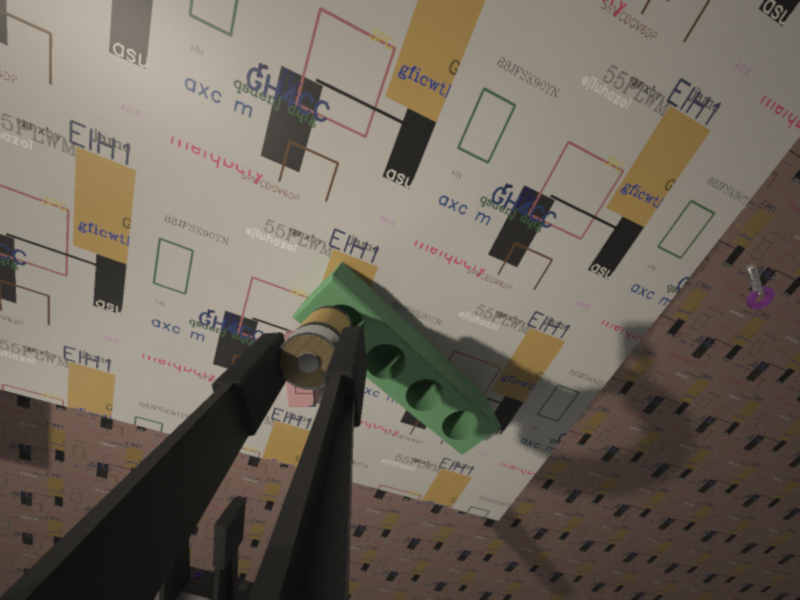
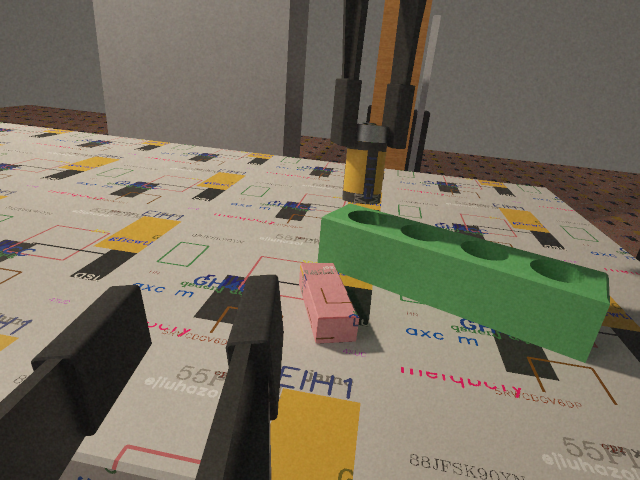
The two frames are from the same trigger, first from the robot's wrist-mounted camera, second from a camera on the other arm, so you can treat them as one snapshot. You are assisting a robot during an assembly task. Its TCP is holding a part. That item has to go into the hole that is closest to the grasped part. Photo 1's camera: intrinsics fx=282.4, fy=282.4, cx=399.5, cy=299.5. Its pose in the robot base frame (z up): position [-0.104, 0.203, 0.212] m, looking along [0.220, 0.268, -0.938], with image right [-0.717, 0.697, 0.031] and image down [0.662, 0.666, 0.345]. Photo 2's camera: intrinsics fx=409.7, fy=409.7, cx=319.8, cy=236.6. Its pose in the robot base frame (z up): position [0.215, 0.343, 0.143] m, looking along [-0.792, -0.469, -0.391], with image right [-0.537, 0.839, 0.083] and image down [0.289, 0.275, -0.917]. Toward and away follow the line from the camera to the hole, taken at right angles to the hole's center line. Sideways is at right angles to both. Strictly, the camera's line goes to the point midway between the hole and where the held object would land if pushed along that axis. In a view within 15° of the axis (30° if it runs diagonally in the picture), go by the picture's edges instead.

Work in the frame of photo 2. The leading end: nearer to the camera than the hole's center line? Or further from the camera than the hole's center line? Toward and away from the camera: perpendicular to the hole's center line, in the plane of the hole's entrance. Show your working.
Photo 2: leading end at (360, 201), hole at (367, 217)
Photo 1: leading end at (329, 326), hole at (342, 324)
Let g be the gap along the axis, d the offset away from photo 2's camera, and s the offset to the right in photo 2
s ≈ -6.1 mm
In photo 2 it looks 10.3 mm out along the axis: 0.94 g + 0.33 d = 10.3
In photo 1 it looks 3.5 mm out along the axis: 0.45 g - 0.89 d - 0.02 s = 3.5
Solving: g = 10.4 mm, d = 1.5 mm
Answer: Further

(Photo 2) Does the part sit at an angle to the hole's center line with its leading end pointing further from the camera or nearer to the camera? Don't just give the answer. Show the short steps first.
If it were straight, the part would be seen about 73° from end-on
It's seen about 81° from end-on
Its rear end leans 81 - 73 = 8° further from the camera, so its leading end points nearer to the camera
Answer: Nearer
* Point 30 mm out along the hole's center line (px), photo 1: (332, 348)
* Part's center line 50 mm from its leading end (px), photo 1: (308, 362)
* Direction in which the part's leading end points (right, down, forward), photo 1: [-0.07, -0.20, 0.98]
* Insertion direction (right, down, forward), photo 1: [-0.03, -0.34, 0.94]
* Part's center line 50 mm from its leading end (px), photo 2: (369, 125)
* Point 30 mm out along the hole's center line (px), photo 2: (373, 174)
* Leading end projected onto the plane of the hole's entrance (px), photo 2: (359, 215)
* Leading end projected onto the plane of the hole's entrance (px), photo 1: (333, 319)
